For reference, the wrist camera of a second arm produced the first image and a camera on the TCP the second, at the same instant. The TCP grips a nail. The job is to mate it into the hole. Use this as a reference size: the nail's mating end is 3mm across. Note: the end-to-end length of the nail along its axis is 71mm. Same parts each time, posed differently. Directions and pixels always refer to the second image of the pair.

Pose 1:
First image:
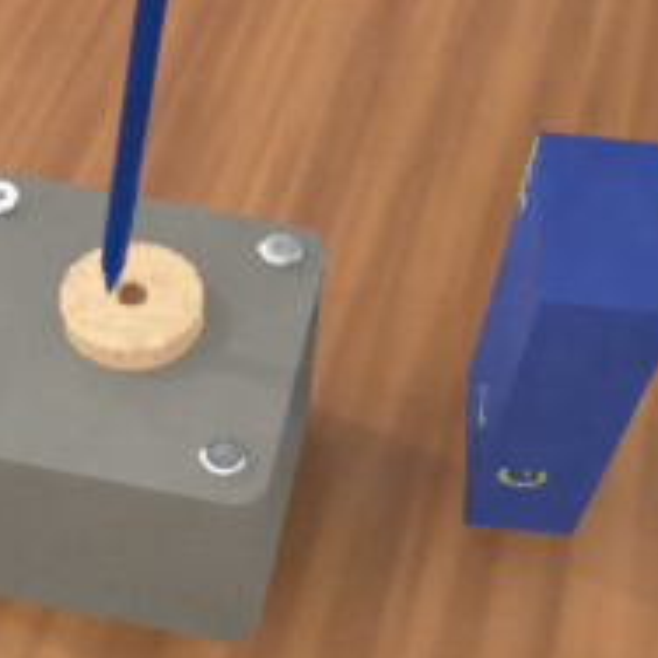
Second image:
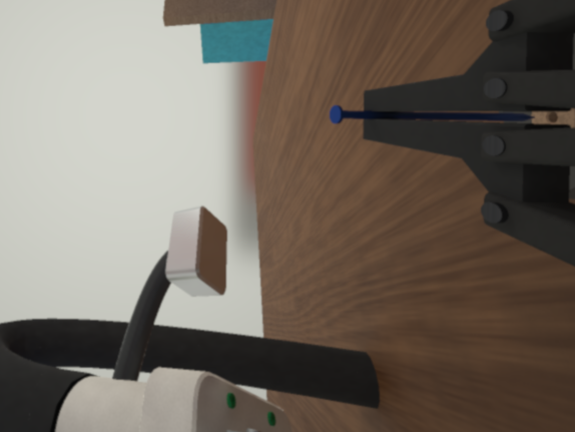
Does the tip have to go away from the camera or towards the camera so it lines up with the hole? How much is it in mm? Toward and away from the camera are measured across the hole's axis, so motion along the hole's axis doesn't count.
towards, 3.4 mm

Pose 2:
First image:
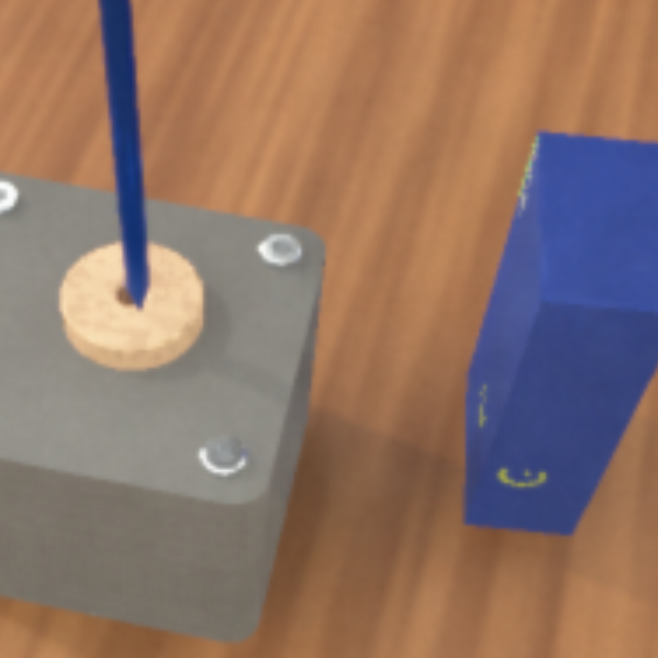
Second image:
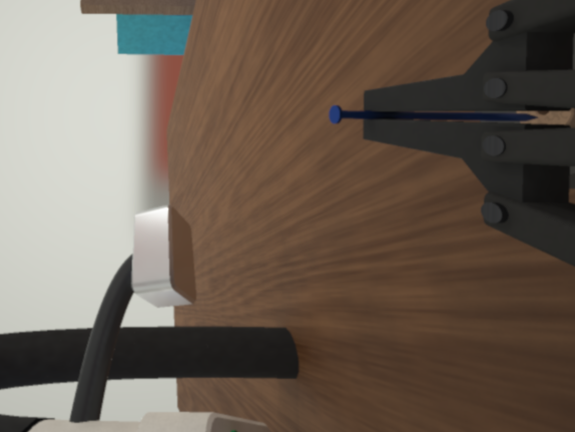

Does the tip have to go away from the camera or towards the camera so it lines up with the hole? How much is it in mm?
towards, 1.1 mm

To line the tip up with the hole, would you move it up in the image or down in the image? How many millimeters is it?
up, 2.7 mm

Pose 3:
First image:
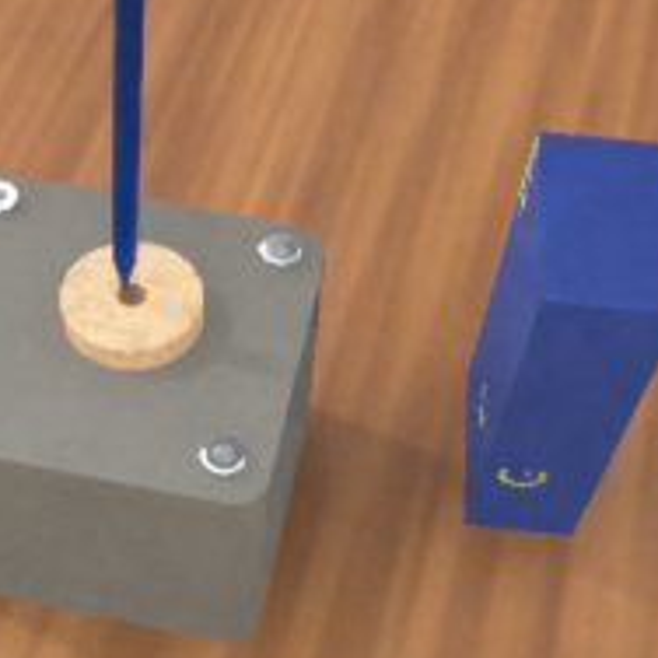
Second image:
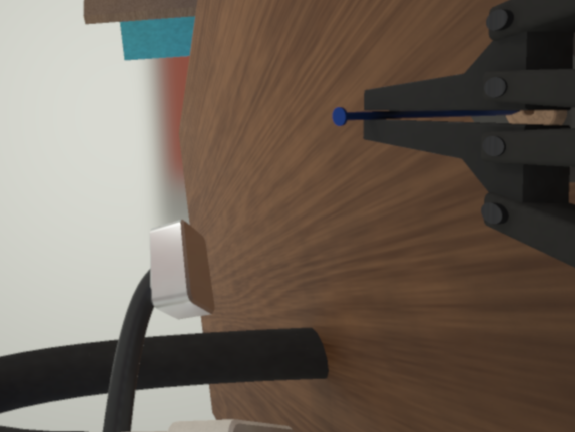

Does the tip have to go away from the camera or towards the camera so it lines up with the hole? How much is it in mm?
towards, 1.1 mm

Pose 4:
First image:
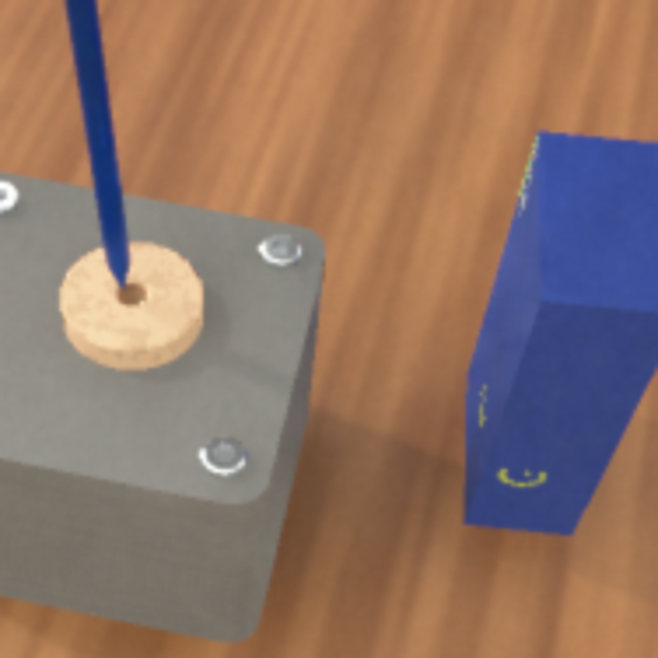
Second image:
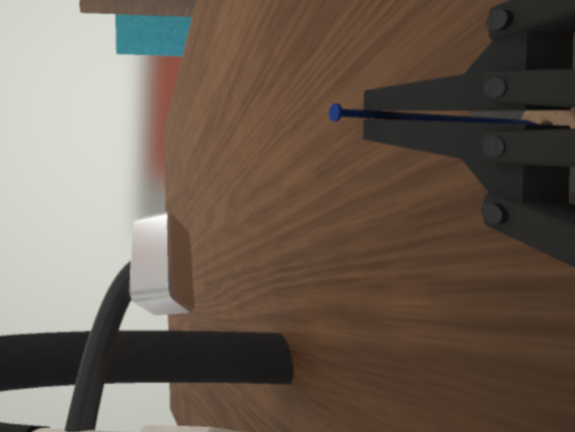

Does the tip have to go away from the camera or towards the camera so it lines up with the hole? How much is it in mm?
towards, 1.0 mm

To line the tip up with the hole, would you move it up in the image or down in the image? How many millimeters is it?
down, 0.4 mm

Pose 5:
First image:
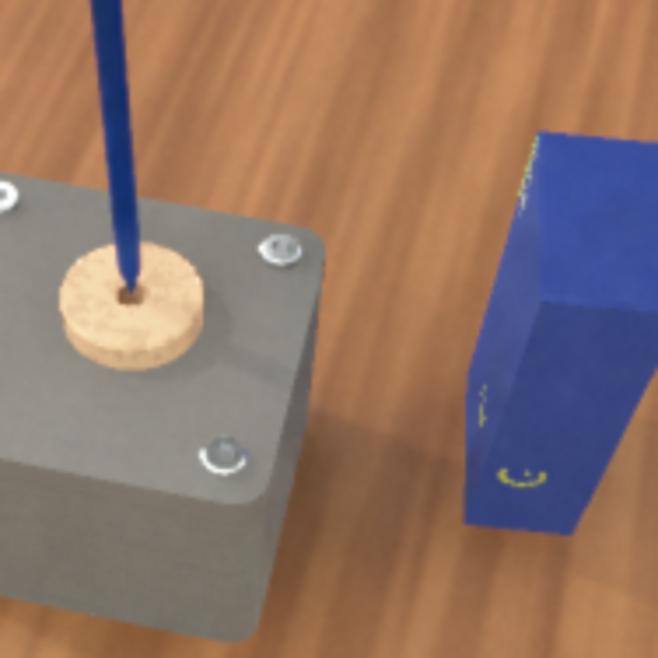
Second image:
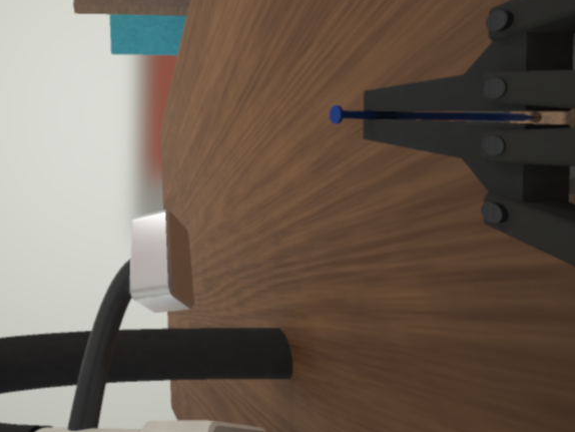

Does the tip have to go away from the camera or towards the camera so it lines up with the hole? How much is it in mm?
0.0 mm

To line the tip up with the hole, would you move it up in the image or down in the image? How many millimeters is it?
0.0 mm
